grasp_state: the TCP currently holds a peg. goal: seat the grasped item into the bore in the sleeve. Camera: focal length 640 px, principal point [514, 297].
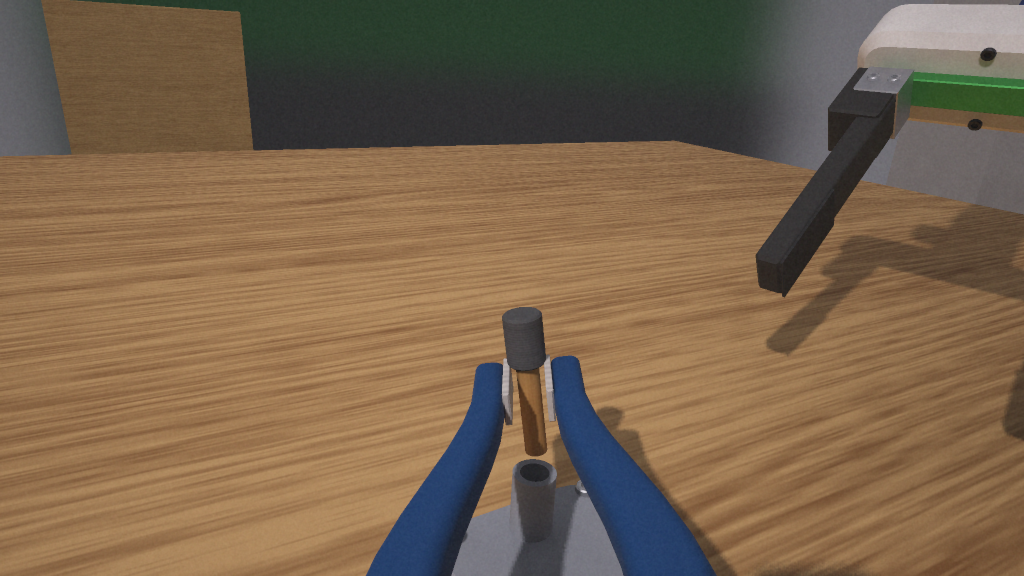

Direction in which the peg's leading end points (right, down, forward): [0.10, 0.93, 0.35]
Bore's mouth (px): [534, 472]
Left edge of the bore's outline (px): [519, 471]
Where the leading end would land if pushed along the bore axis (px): [535, 464]
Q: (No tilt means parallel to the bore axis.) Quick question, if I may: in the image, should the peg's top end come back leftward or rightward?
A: It should come back 9° rightward.
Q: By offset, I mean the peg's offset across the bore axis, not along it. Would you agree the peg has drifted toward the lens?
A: No
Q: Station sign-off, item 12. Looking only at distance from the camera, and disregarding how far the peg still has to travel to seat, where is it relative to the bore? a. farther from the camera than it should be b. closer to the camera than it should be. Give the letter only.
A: a
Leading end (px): [536, 450]
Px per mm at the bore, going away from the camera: 2.4
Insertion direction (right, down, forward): [-0.05, 0.93, 0.36]
